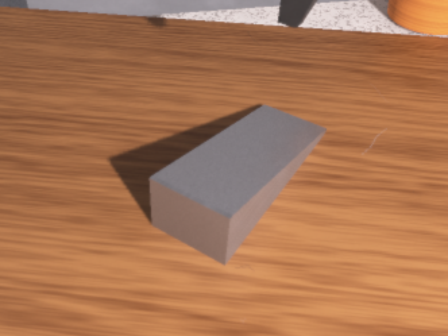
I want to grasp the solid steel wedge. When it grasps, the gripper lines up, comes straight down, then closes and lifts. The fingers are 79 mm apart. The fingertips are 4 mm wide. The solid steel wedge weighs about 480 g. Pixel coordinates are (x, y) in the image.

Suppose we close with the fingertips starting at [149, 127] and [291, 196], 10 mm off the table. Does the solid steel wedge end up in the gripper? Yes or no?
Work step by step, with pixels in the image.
Way in: clear.
The fingers overlap it by 9 mm from their tips.
Width at the pads: 36 mm
Once gripped, the pads press on it head-on.
Weight: about 480 g
Center of mass: [234, 176], 4 mm horizontally from the middle of where it's gripped
The pads can hold that.
Answer: Yes
